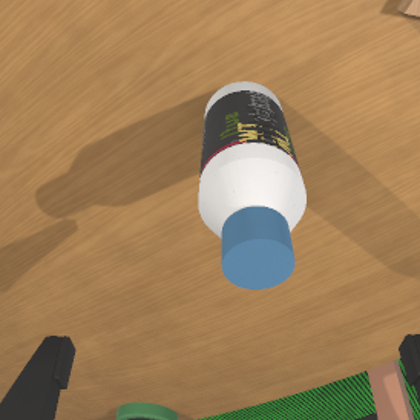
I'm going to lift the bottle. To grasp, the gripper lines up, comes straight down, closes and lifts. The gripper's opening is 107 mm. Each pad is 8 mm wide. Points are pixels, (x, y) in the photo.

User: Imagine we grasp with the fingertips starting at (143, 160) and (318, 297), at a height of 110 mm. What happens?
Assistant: It's held firmly, and lifts cleanly.
